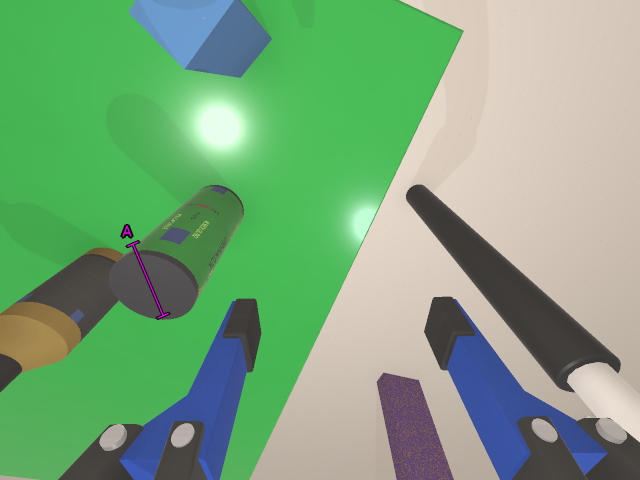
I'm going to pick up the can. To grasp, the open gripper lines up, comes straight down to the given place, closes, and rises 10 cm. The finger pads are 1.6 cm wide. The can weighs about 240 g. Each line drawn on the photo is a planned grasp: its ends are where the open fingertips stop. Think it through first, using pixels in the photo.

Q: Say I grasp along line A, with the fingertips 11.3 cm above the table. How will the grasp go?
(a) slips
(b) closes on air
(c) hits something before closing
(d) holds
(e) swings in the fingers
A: Open fingertips: (132, 244) and (163, 315)
Way in: a finger hits the can at (118, 260).
Answer: c
